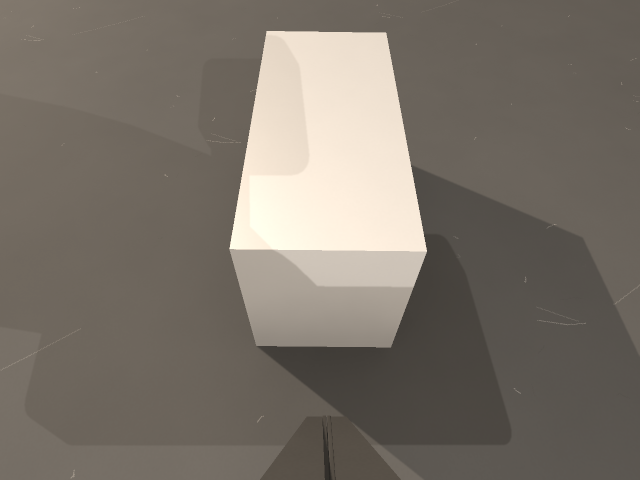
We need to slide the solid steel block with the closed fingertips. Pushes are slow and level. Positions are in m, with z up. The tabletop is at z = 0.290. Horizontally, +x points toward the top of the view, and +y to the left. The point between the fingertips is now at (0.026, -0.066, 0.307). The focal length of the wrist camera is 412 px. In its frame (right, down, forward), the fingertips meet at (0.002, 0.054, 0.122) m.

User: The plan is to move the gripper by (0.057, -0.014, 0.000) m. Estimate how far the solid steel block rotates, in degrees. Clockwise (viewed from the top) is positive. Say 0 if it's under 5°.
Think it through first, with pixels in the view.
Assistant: The push goes from (326, 421) to (363, 263).
In the view, it goes mostly up.
The center of mass is at (325, 180). Projected to the push's height, it's at (324, 204).
The push's line passes right of the center of mass.
Pushing up, right of the center of mass, turns it counterclockwise.
Answer: -9
